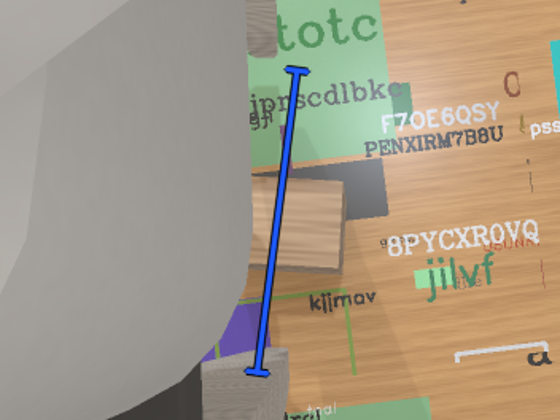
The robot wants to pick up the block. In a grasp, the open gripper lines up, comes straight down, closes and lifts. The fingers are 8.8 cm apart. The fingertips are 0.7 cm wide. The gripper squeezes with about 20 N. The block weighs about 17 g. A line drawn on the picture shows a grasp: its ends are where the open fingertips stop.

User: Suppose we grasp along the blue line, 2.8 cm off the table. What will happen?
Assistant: It's held firmly, and lifts cleanly.
